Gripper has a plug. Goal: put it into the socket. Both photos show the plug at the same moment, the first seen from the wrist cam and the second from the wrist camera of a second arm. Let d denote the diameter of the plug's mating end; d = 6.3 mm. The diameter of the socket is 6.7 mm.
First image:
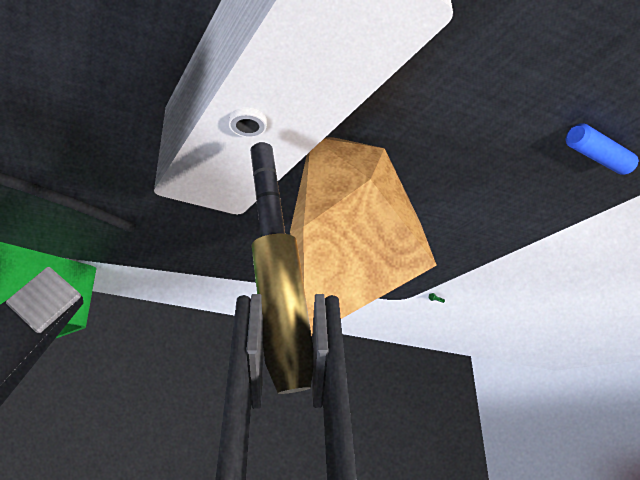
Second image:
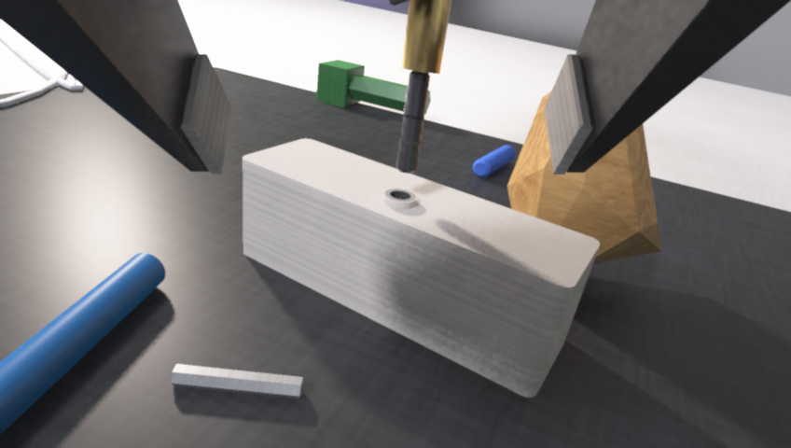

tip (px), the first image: (261, 146)
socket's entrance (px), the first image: (247, 126)
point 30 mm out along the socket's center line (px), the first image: (242, 220)
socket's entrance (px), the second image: (400, 195)
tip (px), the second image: (405, 171)
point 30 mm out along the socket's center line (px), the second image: (414, 98)
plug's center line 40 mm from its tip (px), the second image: (425, 34)
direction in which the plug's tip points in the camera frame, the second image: [-0.13, 0.93, 0.33]
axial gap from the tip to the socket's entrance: 6.4 mm
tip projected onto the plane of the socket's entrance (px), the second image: (402, 190)
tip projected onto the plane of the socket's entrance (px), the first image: (261, 127)

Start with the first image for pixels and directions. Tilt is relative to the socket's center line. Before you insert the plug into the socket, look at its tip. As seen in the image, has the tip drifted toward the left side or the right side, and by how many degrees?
The left side, 8 degrees

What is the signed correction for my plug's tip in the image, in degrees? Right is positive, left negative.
8°

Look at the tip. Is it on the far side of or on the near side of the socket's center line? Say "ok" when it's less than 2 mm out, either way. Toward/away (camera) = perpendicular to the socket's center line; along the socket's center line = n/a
ok
